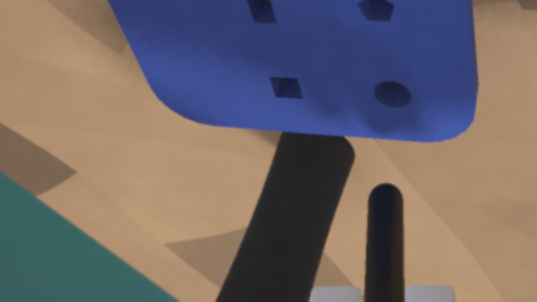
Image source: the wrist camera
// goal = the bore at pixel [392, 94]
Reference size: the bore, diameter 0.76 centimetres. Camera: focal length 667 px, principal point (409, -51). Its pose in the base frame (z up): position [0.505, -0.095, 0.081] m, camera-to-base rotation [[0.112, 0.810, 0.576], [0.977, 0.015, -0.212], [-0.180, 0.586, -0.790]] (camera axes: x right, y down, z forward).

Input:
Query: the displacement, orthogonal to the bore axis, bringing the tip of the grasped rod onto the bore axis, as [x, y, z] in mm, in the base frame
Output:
[-14.2, 0.8, 0.0]
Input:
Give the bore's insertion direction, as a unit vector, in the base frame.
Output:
[0.00, 0.00, -1.00]
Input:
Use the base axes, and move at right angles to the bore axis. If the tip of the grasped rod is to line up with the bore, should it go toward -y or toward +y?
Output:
+y
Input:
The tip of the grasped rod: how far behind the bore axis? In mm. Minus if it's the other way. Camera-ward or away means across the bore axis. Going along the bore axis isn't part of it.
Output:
+13.9
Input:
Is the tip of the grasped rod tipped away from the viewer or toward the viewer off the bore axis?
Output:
away
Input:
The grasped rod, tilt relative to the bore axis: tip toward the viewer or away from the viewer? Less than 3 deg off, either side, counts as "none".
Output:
away
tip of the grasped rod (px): (385, 186)
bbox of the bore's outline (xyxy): [373, 81, 411, 107]
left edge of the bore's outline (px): (373, 89)
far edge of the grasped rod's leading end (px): (384, 191)
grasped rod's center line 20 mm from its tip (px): (384, 285)
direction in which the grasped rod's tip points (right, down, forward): [-0.02, -0.55, 0.83]
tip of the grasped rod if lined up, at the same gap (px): (380, 140)
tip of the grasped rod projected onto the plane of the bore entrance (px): (397, 140)
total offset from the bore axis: 14.2 mm
